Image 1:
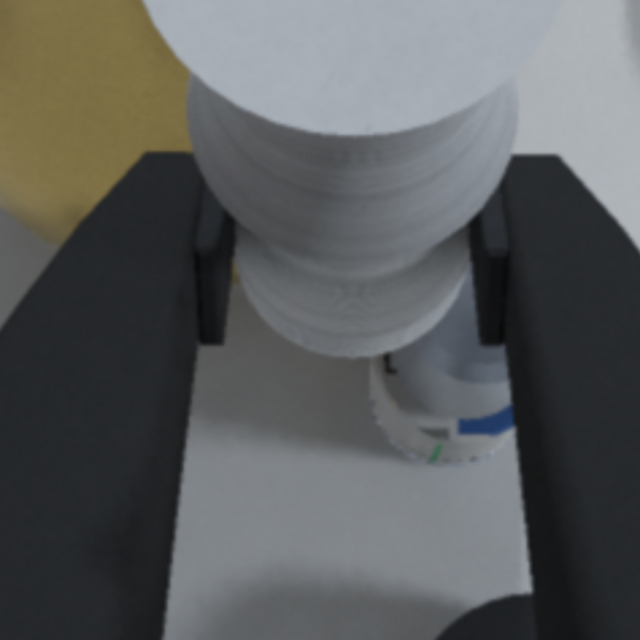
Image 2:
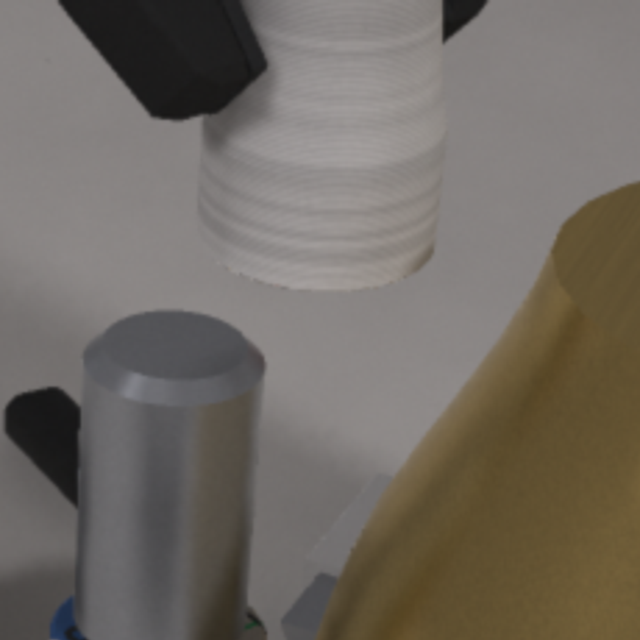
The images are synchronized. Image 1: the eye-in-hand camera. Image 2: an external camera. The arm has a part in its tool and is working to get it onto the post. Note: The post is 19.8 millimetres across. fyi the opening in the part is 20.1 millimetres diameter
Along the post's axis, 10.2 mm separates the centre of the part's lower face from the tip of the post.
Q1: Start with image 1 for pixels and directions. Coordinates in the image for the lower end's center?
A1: [352, 241]
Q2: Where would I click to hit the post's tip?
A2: [485, 296]
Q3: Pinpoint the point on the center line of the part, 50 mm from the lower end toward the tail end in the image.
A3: [353, 97]
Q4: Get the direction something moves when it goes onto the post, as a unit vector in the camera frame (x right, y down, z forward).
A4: [-0.05, 0.23, 0.97]
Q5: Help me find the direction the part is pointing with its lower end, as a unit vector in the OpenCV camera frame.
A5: [-0.05, 0.23, 0.97]
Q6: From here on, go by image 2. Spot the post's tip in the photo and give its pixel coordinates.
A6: [175, 344]
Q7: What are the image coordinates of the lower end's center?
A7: [315, 238]
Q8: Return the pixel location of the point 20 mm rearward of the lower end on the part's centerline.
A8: [330, 62]
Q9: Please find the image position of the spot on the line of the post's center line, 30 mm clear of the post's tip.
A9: [189, 82]
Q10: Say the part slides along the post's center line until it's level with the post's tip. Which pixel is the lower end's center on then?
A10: [307, 322]
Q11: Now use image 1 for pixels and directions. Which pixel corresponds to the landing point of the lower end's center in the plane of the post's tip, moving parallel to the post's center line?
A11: [352, 261]
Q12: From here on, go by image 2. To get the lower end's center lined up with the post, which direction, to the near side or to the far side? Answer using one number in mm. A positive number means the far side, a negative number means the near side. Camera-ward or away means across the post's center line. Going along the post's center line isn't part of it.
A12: -7.0
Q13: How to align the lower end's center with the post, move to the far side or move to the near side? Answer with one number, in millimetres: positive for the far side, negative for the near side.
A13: -7.0
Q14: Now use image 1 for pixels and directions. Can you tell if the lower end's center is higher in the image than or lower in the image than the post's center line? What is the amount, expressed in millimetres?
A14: Higher, 3.9 mm
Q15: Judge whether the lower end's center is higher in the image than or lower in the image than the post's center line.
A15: Higher
